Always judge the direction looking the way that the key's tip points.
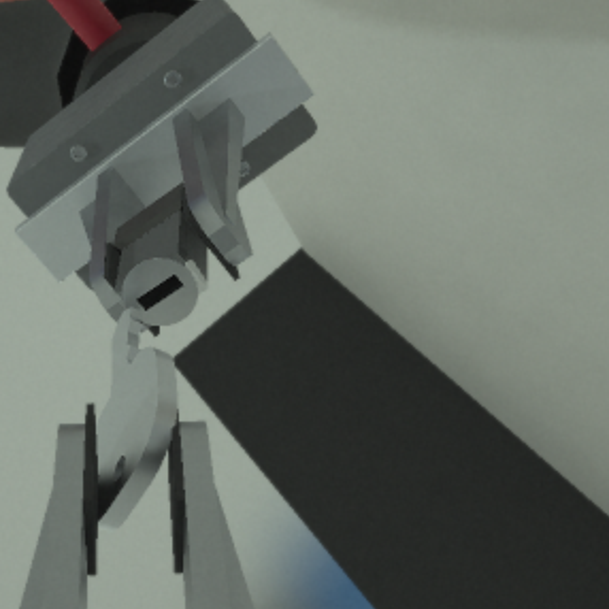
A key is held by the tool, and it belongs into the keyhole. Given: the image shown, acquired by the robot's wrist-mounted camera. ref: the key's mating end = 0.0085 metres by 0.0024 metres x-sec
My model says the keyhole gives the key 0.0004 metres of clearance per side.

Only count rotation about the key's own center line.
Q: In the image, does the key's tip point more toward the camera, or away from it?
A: Away
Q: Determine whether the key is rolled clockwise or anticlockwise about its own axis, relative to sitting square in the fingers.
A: Clockwise
